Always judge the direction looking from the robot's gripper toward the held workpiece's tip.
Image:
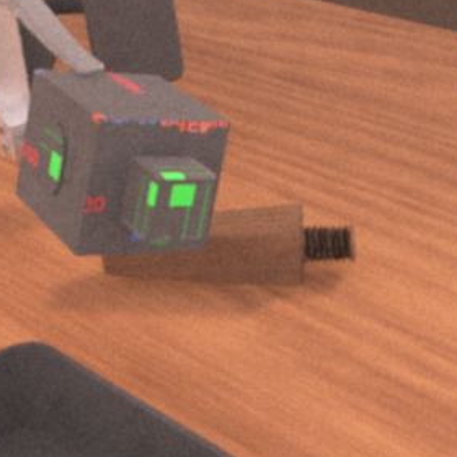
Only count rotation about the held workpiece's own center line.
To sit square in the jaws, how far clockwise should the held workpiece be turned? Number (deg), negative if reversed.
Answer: 19
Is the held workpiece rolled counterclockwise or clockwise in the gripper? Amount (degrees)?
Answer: 19° counterclockwise
